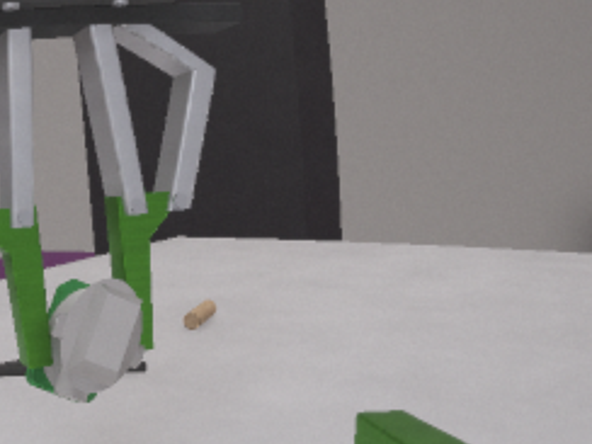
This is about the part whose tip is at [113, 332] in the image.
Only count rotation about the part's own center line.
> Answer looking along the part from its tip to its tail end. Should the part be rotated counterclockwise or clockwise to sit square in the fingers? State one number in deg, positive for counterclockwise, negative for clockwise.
29
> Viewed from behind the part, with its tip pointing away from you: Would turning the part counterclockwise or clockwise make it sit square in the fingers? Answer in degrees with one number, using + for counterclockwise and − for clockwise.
-29
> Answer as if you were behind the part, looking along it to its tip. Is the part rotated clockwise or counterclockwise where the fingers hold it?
counterclockwise
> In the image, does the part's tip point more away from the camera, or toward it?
toward
